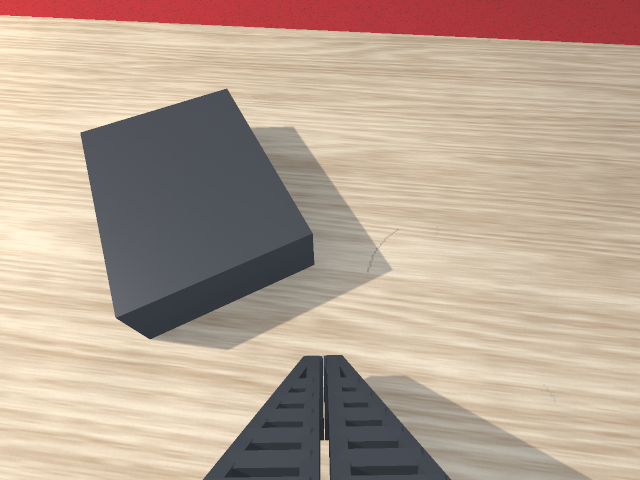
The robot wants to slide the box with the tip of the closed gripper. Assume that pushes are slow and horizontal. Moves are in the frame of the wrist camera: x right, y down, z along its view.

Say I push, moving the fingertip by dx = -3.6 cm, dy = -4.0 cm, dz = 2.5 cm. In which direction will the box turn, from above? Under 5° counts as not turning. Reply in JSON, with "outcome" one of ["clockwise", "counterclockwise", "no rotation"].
{"outcome": "no rotation"}

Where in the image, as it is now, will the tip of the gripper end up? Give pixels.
(225, 231)

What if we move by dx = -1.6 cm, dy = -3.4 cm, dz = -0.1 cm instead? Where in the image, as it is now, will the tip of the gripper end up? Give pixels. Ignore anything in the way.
(269, 248)
